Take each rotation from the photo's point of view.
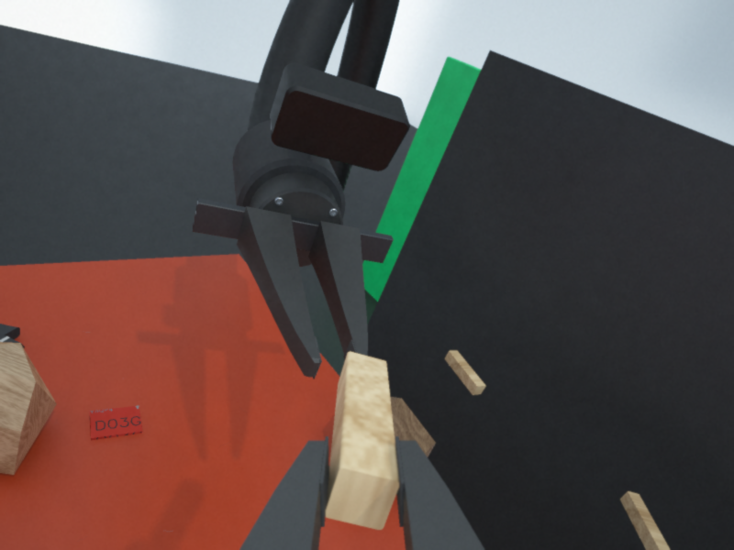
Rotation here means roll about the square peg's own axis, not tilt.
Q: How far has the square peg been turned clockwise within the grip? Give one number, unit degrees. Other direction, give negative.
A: 16
